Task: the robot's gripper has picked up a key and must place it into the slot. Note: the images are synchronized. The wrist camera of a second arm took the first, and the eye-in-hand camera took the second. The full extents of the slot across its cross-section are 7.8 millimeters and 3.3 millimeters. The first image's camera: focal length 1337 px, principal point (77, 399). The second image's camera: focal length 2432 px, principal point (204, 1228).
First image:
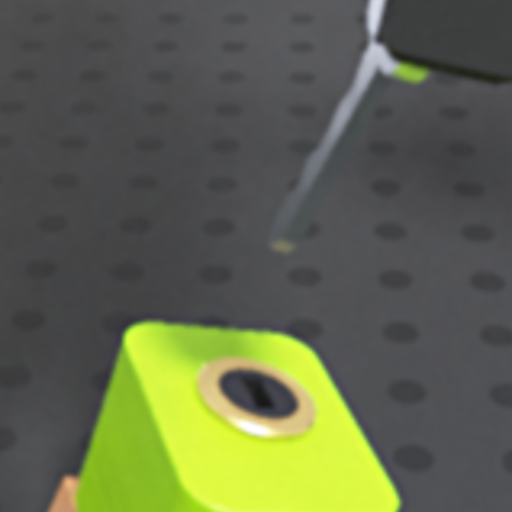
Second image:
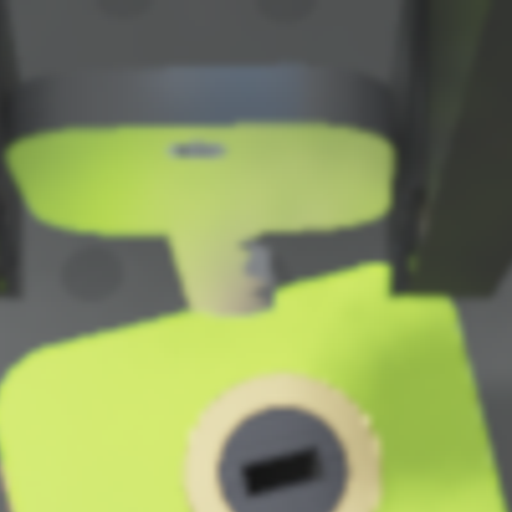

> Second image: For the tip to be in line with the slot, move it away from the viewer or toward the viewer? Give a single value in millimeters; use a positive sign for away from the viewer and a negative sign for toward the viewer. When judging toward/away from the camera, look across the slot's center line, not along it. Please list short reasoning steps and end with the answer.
The second image: tip at (236, 302), slot at (282, 472)
The first image: tip at (278, 246), slot at (258, 393)
Let g be the gap along the axis, d the offset away from the second image's camera, and s the offset to the right in the second image
s ≈ -5.7 mm
In the second image it looks 13.2 mm out along the axis: 0.27 g + 0.96 d + 0.04 s = 13.2
In the first image it looks 20.0 mm out along the axis: 0.85 g - 0.1 d + 0.52 s = 20.0
Solving: g = 27.7 mm, d = 6.2 mm
Answer: -6.2

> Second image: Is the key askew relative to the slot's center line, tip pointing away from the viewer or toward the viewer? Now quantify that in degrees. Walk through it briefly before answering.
If it were straight, the key would be seen about 19° from end-on
It's seen about 13° from end-on
Its tail end leans 19 - 13 = 6° toward the viewer, so its tip points away from the viewer
Answer: away, 6 degrees

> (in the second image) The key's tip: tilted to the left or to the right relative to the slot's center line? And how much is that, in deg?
right, 3 degrees

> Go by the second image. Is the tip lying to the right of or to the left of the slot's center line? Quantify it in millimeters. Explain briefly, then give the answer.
Tip at (236, 302), slot at (282, 472)
Gap along the axis ≈ 27.7 mm
Pushed straight in, it lands at (230, 402)
Its miss has a component of 59.1 px to the left
Scale that way ≈ 10.3 px/mm
Offset = 59.1 / 10.3 = 5.7 mm
Answer: left, 5.7 mm

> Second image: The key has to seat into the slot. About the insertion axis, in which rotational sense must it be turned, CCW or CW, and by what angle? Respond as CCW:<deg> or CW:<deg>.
CCW:14

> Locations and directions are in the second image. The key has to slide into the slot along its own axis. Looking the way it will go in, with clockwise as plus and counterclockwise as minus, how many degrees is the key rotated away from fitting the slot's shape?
+14°

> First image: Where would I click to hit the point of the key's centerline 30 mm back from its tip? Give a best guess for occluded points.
(383, 58)

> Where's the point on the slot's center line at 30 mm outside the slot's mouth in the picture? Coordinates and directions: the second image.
(296, 373)

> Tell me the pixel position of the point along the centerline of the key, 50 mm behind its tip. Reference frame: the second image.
(198, 127)

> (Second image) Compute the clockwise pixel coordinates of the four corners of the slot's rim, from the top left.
(239, 465), (317, 445), (326, 478), (247, 498)

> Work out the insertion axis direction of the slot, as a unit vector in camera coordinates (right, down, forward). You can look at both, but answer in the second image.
[-0.01, -0.03, 1.00]

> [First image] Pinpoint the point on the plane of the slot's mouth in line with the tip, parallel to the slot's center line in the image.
(218, 403)

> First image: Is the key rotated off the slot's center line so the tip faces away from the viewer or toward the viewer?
away

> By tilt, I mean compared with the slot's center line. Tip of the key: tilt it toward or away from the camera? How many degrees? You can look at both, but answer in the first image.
Toward, 2°

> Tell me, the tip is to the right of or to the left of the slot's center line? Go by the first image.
left

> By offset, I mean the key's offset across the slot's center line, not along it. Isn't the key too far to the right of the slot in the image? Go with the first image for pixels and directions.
No
